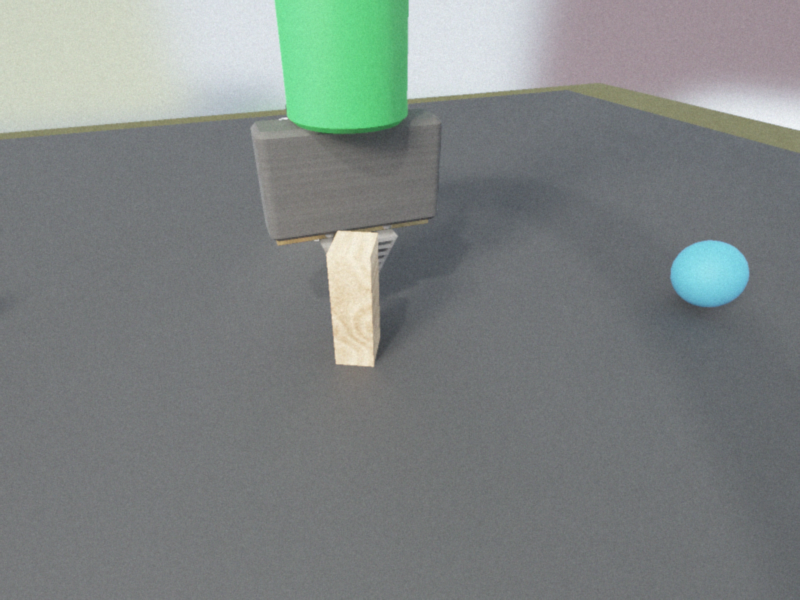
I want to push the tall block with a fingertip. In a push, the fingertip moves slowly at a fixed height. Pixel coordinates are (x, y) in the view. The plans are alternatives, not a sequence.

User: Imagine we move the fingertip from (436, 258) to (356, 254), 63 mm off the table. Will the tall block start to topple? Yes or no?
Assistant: Yes

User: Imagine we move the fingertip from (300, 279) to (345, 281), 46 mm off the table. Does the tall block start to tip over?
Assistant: Yes.
